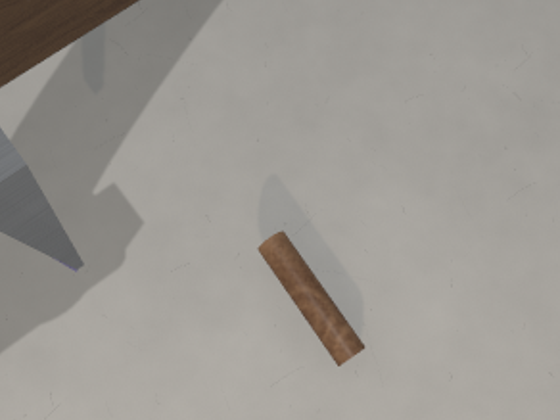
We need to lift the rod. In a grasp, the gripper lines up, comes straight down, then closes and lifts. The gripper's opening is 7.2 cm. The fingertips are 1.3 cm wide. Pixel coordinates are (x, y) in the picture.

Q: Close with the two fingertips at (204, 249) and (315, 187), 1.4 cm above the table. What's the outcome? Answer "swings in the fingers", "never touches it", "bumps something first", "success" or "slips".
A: never touches it
